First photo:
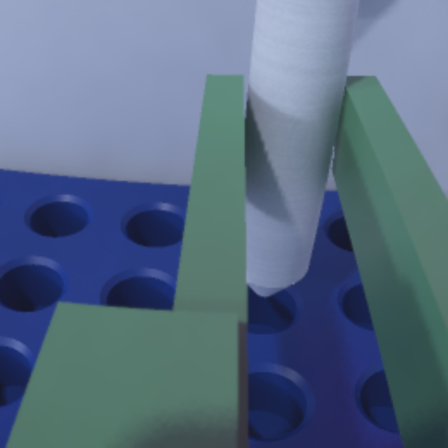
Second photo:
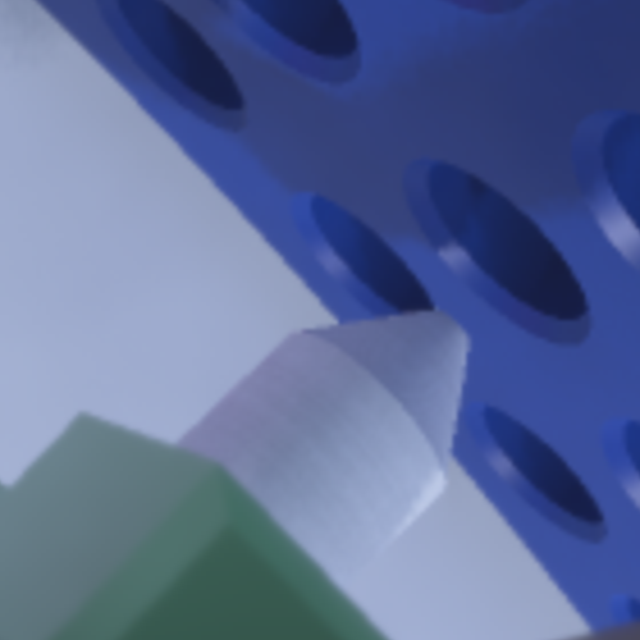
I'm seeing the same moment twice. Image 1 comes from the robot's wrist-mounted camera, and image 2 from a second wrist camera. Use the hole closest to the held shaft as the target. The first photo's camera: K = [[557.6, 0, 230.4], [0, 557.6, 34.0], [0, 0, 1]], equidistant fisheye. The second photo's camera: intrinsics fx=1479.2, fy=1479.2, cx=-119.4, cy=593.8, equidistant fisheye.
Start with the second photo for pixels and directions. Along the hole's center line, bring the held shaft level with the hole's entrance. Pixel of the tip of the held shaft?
(521, 252)

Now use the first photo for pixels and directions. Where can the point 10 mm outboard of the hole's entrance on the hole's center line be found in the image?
(264, 279)

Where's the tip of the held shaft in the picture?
(264, 290)

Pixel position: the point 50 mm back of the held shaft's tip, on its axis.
(289, 136)

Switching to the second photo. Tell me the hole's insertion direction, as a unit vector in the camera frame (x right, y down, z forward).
[0.71, -0.70, -0.07]

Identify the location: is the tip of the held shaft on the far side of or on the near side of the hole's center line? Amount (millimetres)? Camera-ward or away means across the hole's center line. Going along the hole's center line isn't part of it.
near side, 5.1 mm

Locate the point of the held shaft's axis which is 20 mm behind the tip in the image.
(306, 471)

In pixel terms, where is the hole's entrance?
(495, 253)

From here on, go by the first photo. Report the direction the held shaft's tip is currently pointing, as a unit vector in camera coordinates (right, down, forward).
[-0.08, 0.93, 0.36]

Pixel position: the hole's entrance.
(261, 302)

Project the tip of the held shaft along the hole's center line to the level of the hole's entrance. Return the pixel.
(261, 316)

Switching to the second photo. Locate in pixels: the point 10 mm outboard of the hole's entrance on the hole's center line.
(431, 321)

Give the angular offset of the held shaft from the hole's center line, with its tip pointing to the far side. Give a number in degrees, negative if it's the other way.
2

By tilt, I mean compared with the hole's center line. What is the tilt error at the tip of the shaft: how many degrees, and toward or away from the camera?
2° away from the camera

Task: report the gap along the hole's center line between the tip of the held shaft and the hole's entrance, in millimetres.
10.8 mm

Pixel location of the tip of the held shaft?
(450, 328)
